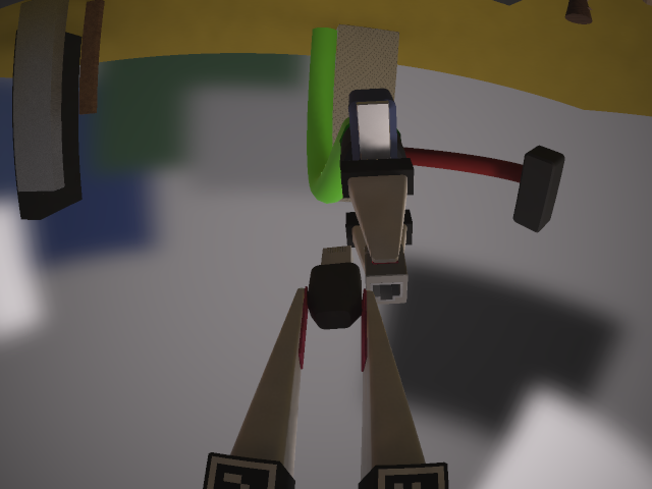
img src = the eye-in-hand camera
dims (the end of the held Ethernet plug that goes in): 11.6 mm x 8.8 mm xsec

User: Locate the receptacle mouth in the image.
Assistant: (386,290)
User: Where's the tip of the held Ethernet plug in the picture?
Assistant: (338,252)
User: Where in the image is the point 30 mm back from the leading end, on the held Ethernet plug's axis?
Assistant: (334,305)
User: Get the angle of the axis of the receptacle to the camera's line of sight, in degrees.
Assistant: 44°
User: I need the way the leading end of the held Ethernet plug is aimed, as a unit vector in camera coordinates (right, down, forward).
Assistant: [0.07, -0.60, 0.80]
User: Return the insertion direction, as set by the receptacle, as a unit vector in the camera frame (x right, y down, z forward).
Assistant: [0.07, -0.60, 0.80]
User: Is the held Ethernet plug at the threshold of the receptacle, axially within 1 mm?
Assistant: Yes
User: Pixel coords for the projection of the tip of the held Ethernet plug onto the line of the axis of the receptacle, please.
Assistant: (386,290)
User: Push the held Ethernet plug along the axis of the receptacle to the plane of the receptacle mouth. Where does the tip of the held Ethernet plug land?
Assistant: (338,252)
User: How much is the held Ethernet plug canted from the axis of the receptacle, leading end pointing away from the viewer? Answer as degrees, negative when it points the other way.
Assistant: 0
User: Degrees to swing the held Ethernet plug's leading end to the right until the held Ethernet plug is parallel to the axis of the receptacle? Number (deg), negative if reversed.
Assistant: 0
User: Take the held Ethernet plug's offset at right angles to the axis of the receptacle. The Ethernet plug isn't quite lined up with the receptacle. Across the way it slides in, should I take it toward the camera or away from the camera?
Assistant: away
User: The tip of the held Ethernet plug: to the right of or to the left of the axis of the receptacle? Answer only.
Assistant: Left
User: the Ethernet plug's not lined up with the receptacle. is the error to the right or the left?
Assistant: to the left
